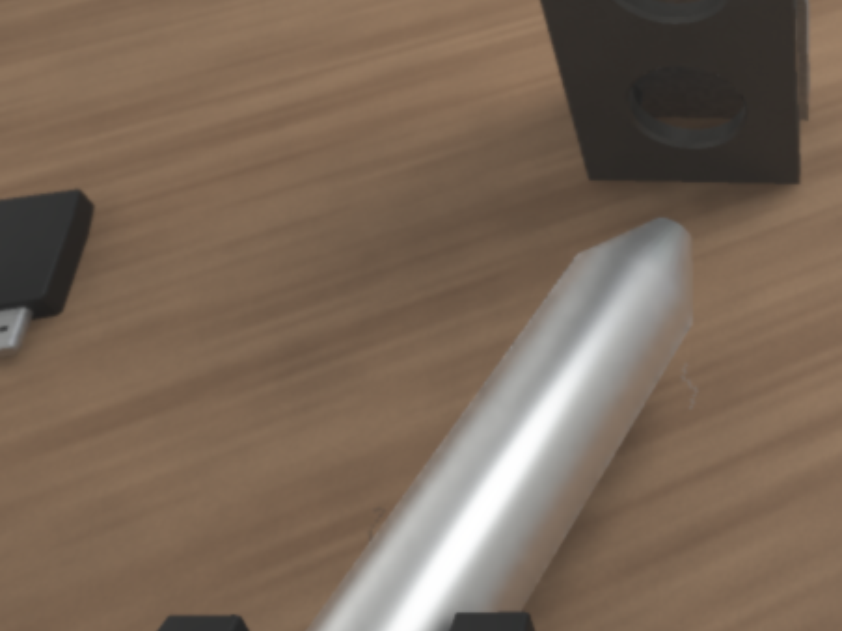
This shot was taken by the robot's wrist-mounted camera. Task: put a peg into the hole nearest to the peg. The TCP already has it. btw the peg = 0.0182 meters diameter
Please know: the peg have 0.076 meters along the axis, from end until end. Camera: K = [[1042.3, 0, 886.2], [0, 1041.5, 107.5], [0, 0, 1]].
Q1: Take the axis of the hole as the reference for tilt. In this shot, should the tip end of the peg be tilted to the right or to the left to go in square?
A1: It should be tilted to the left.
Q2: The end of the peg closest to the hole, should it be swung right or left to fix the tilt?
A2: It should be swung left.
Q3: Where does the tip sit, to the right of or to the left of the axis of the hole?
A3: Right
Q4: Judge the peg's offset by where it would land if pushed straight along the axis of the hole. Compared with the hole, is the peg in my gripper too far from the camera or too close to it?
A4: It's too close to the camera.
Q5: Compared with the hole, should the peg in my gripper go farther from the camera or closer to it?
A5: It should go farther from the camera.
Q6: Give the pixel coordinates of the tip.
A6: [672, 232]
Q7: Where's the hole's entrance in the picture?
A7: [686, 109]
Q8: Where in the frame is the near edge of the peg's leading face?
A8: [673, 221]
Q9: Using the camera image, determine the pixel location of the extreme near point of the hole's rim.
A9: [692, 70]
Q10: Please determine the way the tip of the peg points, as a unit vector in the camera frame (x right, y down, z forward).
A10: [0.37, -0.68, 0.64]
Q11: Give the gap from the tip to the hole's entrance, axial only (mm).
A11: 27.2 mm
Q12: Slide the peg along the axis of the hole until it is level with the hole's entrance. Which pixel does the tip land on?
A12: [694, 92]
